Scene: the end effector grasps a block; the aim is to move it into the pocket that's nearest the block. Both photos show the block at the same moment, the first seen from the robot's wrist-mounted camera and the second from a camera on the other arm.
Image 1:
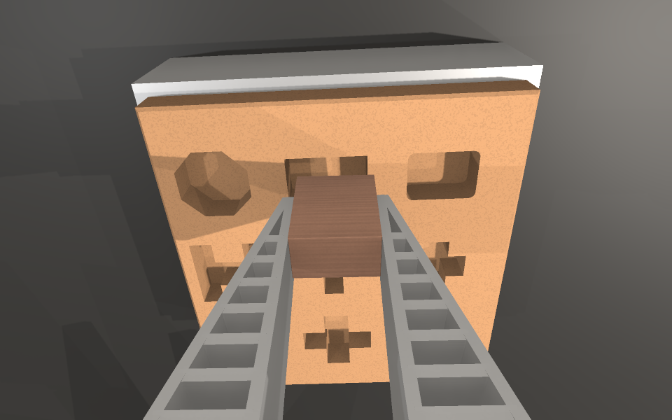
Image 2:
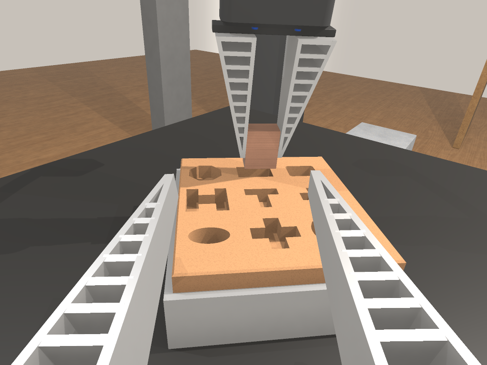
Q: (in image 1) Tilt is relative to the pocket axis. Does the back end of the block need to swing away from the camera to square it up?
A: No
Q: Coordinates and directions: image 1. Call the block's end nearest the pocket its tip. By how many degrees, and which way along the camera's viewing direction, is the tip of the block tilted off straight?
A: 4° toward the camera
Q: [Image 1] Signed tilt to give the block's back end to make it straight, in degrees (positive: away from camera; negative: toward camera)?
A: -4°
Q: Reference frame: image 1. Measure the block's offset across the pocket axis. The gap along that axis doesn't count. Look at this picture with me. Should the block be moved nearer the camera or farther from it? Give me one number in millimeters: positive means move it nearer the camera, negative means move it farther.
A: +1 mm
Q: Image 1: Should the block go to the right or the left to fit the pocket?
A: It should go to the left.
